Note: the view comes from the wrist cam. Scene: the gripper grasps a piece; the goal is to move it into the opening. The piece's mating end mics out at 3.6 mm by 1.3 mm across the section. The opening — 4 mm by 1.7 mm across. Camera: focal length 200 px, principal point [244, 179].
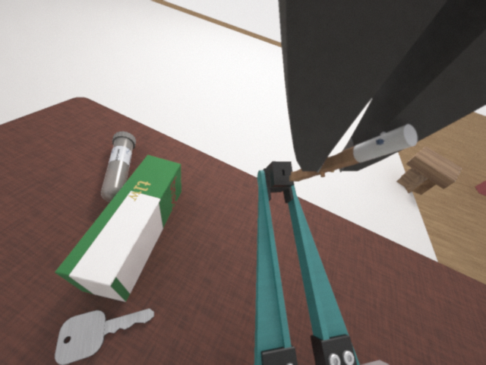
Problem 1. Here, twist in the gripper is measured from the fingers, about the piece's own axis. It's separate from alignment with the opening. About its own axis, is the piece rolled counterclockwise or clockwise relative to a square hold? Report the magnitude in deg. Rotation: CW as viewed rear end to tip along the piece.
Unclear from this view: somewhere between 28 degrees clockwise and 17 degrees counterclockwise. A closer look or another angle would help.
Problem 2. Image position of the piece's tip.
[290, 178]
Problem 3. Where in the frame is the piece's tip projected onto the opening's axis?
[286, 170]
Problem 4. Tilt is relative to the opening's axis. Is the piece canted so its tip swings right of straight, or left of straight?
Left
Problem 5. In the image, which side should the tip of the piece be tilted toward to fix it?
Right
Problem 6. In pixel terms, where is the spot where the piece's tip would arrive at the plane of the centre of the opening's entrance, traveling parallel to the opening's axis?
[287, 180]
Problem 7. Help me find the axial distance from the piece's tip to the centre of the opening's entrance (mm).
4.2 mm
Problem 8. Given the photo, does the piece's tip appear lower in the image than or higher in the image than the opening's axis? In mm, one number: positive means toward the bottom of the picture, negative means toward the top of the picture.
+5.2
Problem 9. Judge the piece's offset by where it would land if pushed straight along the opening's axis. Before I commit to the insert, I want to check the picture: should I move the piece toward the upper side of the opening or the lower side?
Move it toward the upper side in the picture.
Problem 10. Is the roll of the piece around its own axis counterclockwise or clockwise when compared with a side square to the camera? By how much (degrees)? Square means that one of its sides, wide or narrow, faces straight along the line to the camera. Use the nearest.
Hard to tell from this view: somewhere between 58 degrees clockwise and 13 degrees clockwise. A closer look or another angle would help.
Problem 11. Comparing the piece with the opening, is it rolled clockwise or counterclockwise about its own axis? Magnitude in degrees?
Hard to tell from this view: probably between 25 degrees clockwise and 20 degrees counterclockwise. I'd look again from closer, or from another side.
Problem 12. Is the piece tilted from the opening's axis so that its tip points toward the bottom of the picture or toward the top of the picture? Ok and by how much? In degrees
up, 5 degrees
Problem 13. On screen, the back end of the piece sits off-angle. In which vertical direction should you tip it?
Up
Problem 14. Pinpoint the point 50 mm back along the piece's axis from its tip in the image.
[355, 155]
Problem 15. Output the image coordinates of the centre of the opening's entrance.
[283, 172]
